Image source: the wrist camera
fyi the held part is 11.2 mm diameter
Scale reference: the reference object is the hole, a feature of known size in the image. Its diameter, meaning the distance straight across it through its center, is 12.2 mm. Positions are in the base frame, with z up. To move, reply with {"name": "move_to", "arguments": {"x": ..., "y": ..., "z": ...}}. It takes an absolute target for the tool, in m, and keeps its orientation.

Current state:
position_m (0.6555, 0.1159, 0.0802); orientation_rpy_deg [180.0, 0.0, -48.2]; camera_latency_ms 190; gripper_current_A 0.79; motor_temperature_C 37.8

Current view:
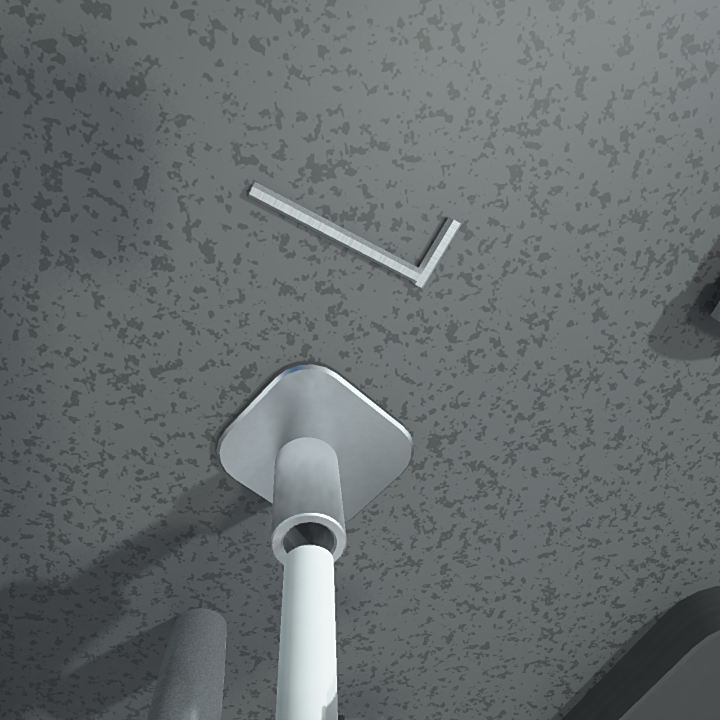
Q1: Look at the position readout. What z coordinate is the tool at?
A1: 0.0802
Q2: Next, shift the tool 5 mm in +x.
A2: {"name": "move_to", "arguments": {"x": 0.6605, "y": 0.1159, "z": 0.0802}}
